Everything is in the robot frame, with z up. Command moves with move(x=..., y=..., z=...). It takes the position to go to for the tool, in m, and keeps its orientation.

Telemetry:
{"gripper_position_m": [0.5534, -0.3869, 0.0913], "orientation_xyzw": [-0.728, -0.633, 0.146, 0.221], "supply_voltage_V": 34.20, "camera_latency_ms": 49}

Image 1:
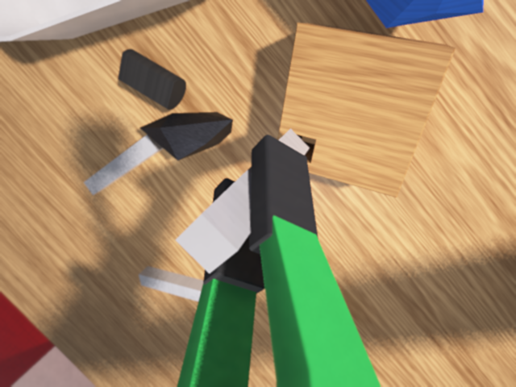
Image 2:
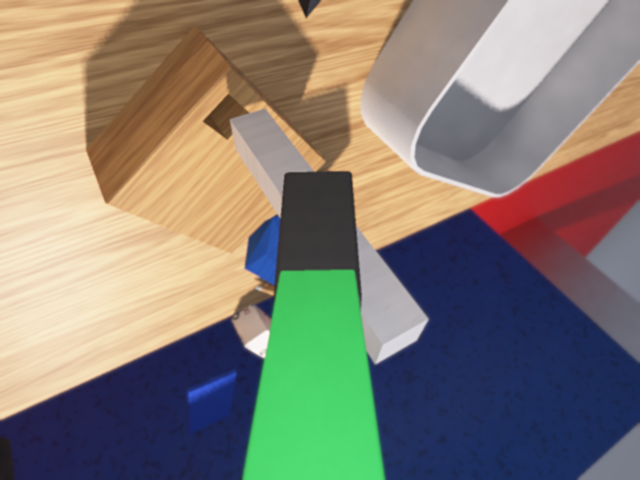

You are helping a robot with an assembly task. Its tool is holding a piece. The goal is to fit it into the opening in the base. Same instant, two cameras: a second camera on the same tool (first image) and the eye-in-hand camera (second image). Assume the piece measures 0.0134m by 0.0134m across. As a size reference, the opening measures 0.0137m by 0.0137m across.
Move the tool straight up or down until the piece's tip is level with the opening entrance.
move(x=0.5534, y=-0.3869, z=0.0816)
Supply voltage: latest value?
34.20 V
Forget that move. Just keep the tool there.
move(x=0.5534, y=-0.3869, z=0.0913)
